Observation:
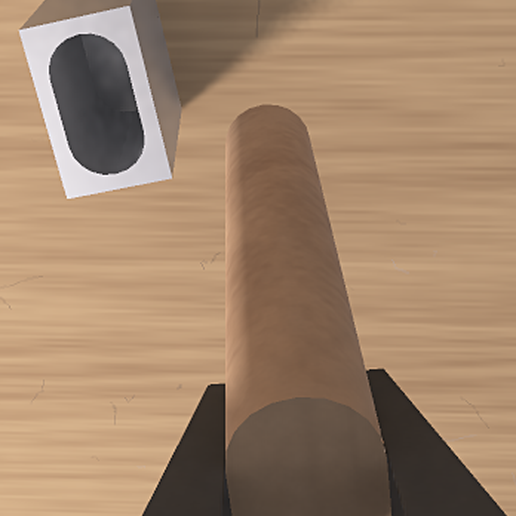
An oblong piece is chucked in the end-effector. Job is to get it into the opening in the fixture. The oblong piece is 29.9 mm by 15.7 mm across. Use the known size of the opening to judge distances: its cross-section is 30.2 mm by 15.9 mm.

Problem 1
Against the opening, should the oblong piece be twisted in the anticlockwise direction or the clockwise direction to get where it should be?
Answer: anticlockwise

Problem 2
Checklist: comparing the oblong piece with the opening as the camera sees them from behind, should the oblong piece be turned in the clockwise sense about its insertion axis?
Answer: No

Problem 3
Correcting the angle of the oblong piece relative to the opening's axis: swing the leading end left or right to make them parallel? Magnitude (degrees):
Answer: 0.0°

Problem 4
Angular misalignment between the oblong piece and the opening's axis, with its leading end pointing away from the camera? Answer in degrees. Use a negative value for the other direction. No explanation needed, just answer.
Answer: 0.0

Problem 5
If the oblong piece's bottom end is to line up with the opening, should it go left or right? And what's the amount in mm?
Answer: Left, 35.6 mm

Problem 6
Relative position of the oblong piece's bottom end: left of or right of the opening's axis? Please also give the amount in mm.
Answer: Right, 35.6 mm

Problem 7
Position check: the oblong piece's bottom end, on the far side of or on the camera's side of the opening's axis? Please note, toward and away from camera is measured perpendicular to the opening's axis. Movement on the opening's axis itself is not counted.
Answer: Far side

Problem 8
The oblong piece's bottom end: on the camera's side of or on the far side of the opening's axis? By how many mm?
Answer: Far side, 5.0 mm
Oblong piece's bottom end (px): (271, 180)
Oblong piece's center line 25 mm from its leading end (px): (278, 236)
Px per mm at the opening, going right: 4.9
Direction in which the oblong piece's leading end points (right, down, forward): [0.06, -0.35, 0.94]
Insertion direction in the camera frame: [0.06, -0.35, 0.94]
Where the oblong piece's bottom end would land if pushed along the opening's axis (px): (268, 151)
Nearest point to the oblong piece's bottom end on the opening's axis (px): (86, 131)
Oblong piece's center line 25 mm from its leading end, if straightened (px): (278, 236)
